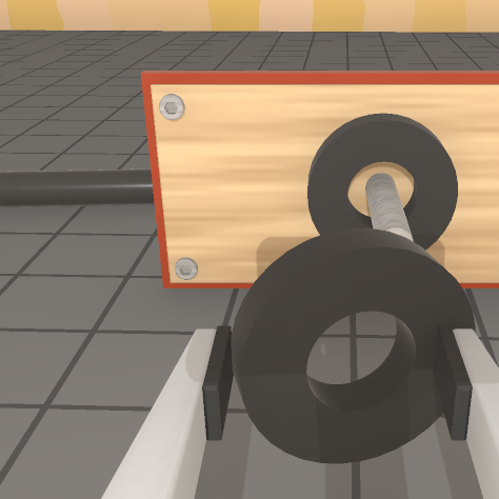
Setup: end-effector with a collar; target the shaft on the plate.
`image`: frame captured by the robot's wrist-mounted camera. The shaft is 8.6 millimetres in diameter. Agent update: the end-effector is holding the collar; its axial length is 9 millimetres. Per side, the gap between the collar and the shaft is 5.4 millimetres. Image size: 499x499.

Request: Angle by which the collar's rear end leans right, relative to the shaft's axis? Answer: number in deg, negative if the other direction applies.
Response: 16
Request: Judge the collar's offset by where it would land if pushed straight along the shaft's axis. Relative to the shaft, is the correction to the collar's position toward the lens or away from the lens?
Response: Away from the lens
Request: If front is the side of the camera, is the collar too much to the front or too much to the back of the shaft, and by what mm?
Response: Too much to the front, 3.1 mm.
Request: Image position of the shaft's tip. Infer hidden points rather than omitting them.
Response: (395, 247)
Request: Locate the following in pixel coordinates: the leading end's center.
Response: (345, 337)
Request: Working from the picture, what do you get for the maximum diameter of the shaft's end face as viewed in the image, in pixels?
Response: 25
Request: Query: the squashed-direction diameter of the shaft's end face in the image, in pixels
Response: 23
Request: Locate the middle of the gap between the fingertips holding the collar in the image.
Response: (333, 349)
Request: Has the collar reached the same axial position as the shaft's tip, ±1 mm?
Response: no
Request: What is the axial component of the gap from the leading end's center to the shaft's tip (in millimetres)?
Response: 43.4
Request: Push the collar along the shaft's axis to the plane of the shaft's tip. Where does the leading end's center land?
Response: (338, 244)
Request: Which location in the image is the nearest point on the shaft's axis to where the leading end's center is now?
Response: (420, 340)
